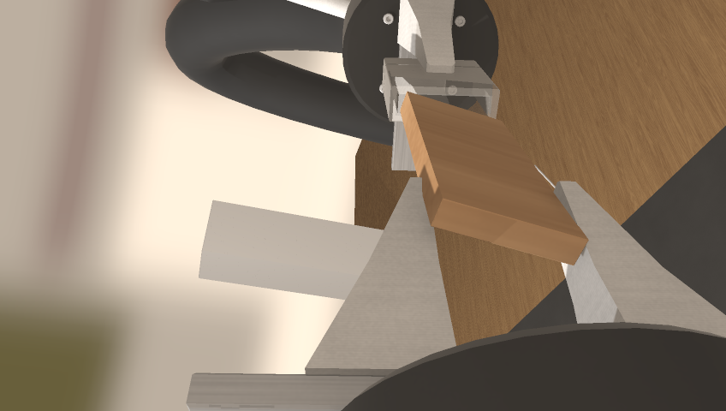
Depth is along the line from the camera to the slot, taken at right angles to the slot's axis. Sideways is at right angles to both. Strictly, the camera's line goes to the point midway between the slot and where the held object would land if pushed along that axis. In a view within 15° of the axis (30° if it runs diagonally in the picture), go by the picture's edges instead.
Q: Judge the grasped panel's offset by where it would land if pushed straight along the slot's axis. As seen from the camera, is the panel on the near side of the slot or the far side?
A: near
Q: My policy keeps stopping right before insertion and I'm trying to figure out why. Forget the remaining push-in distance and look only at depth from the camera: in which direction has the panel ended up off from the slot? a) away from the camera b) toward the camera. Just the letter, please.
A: b
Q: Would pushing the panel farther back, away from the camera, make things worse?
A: No
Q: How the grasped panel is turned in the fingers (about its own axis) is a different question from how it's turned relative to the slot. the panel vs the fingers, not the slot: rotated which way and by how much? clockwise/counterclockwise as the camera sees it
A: clockwise, 16°
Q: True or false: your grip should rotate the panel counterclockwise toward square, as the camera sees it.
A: True
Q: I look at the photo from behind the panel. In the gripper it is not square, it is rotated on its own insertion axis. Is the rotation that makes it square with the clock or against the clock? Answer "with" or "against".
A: against
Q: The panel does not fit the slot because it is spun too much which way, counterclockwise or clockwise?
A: clockwise
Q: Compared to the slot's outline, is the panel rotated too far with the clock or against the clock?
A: with
